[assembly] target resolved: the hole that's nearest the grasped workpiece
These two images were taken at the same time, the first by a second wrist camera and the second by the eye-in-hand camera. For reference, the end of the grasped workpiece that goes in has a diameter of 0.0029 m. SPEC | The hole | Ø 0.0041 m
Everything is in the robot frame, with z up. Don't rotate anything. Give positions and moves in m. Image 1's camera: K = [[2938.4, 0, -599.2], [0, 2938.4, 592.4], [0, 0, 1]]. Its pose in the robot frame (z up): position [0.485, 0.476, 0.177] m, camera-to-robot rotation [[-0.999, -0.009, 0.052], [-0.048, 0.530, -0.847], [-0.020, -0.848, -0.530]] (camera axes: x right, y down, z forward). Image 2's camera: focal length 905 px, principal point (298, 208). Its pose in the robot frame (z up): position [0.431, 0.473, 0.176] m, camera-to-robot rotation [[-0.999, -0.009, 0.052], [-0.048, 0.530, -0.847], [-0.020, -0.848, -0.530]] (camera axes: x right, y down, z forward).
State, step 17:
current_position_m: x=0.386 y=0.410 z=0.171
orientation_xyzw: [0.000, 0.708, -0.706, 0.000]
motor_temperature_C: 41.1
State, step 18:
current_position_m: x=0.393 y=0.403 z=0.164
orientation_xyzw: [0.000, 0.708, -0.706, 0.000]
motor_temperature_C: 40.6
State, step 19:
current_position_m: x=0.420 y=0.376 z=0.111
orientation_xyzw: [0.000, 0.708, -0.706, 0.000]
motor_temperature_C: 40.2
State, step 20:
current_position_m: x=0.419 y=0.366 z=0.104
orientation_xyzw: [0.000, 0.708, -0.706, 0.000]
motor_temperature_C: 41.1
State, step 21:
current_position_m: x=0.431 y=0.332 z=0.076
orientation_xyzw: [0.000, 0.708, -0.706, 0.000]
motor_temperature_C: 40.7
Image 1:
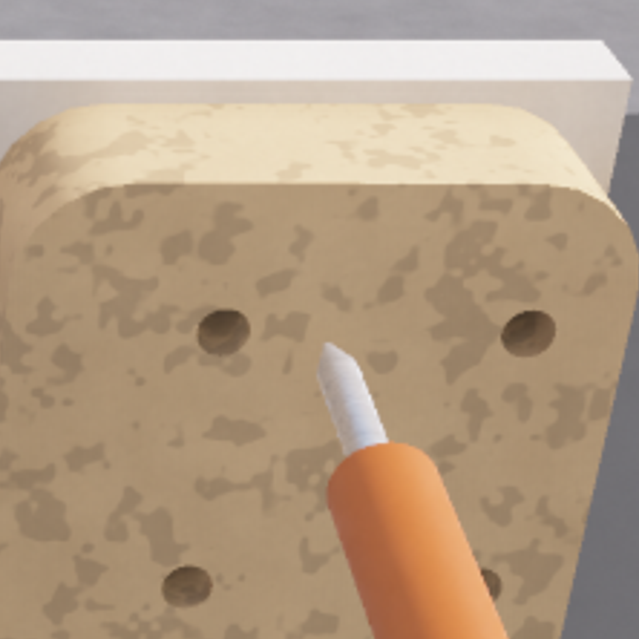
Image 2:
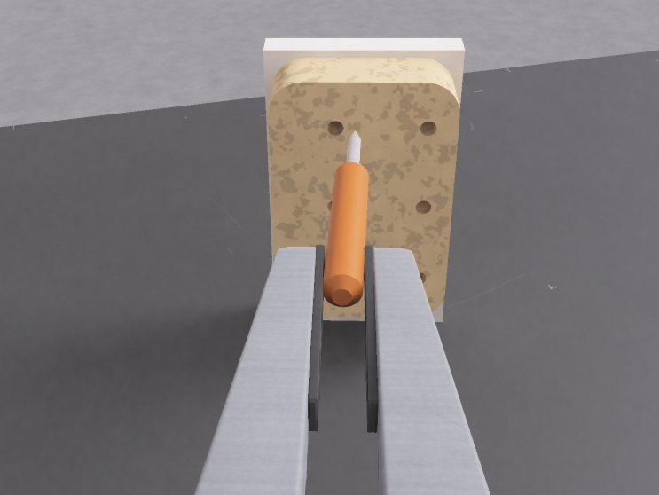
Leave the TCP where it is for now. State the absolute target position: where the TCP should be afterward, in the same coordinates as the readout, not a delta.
x=0.431 y=0.332 z=0.076

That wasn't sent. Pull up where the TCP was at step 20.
x=0.419 y=0.366 z=0.104
